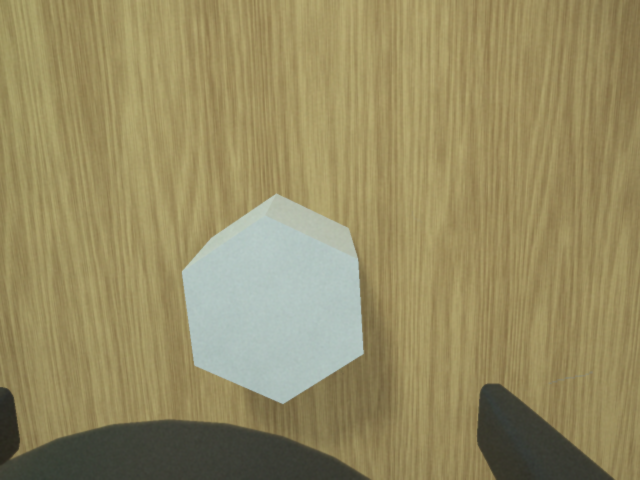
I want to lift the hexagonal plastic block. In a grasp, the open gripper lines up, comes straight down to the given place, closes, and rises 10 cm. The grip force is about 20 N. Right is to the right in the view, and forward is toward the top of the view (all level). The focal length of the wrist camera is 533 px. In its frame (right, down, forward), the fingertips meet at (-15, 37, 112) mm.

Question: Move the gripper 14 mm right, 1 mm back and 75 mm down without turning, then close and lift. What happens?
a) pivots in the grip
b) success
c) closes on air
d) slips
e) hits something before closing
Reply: b

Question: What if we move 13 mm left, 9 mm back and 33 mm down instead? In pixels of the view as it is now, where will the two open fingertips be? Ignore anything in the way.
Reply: (41, 381) and (393, 378)

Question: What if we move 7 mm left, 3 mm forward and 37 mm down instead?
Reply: (65, 334) and (415, 332)

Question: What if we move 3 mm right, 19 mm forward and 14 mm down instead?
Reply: (54, 310) and (479, 307)
